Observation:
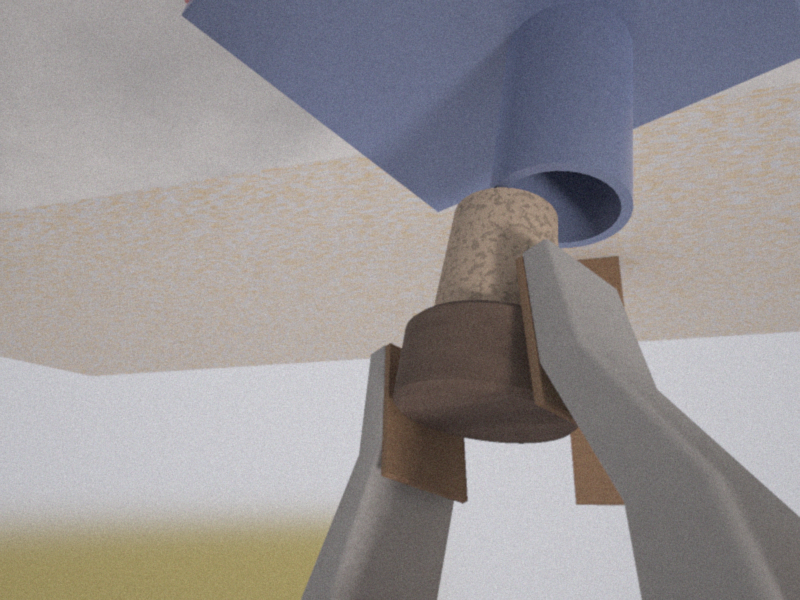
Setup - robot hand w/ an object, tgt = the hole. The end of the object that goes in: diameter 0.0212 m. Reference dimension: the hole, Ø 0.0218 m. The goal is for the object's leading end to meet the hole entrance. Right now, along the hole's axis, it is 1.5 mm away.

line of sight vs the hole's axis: 54°
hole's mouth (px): x=558, y=209
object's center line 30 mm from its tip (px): x=489, y=368
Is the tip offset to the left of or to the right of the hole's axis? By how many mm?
left, 9.4 mm
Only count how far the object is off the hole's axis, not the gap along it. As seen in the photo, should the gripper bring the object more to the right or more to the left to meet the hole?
It should bring it more to the right.
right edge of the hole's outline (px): x=620, y=213
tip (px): x=505, y=219
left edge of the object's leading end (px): x=454, y=216
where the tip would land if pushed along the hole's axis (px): x=506, y=213
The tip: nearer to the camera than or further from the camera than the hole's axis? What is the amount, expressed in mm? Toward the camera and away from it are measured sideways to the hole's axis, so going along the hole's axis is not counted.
further, 1.9 mm
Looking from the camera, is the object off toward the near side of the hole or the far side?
Far side
